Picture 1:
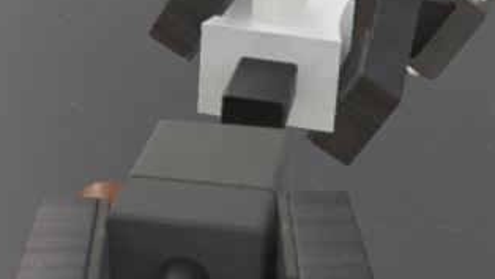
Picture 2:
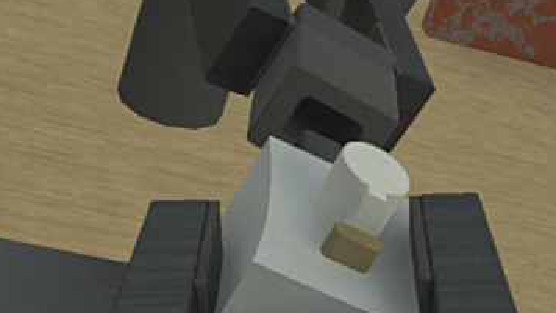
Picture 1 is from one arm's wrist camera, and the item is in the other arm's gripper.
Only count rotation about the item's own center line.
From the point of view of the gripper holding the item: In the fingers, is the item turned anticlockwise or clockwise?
Clockwise
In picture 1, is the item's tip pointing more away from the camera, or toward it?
Toward
